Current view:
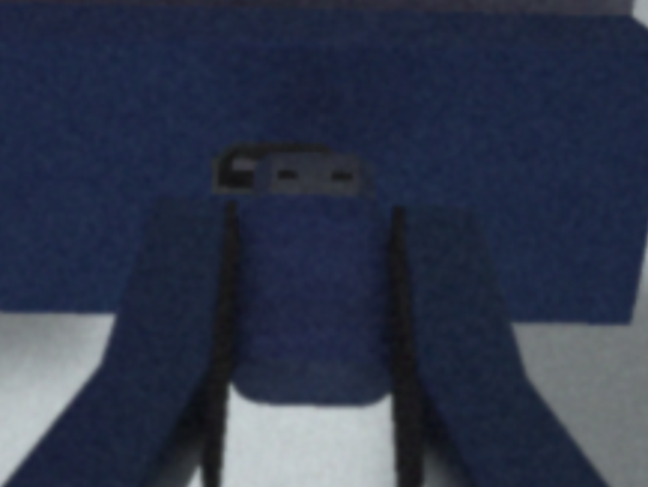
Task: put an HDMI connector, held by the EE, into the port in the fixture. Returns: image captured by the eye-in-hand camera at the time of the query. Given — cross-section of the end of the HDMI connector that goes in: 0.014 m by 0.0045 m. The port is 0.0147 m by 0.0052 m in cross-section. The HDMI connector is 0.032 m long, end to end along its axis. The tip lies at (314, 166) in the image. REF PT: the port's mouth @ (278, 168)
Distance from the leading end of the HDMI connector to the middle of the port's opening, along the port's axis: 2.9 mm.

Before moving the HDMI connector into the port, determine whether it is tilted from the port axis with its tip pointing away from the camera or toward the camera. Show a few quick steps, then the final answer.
If it were straight, the HDMI connector would be seen about 21° from end-on
It's seen about 41° from end-on
Its rear end leans 41 - 21 = 20° away from the camera, so its tip points toward the camera
So: toward
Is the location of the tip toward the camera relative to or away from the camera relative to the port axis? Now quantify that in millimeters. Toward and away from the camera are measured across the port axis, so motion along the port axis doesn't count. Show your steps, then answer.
Tip at (314, 166), port at (278, 168)
Gap along the axis ≈ 2.9 mm
Pushed straight in, it lands at (313, 157)
Its miss has a component of 10.8 px toward the camera
Scale that way ≈ 7.74 px/mm
Offset = 10.8 / 7.74 = 1.4 mm
So: toward, 1.4 mm
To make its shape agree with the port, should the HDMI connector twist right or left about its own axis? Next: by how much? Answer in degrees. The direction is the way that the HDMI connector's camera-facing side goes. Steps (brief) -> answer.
Across its tip, its midline runs from (255, 164) to (373, 167)
Matched to the port, that would run from (255, 164) to (373, 167)
So it's rolled about 0°
So: 0 deg
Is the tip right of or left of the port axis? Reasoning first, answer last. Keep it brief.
Tip at (314, 166), port at (278, 168)
Gap along the axis ≈ 2.9 mm
Pushed straight in, it lands at (313, 157)
Its miss has a component of 35.6 px right
Scale that way ≈ 8.26 px/mm
Offset = 35.6 / 8.26 = 4.3 mm
So: right
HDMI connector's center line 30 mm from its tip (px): (311, 371)
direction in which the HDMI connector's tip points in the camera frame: [0.03, -0.71, 0.71]
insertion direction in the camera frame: [0.01, -0.43, 0.90]
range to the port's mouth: 11.5 cm
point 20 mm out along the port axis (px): (275, 239)
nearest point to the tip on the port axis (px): (278, 177)
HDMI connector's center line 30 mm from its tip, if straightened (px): (321, 287)
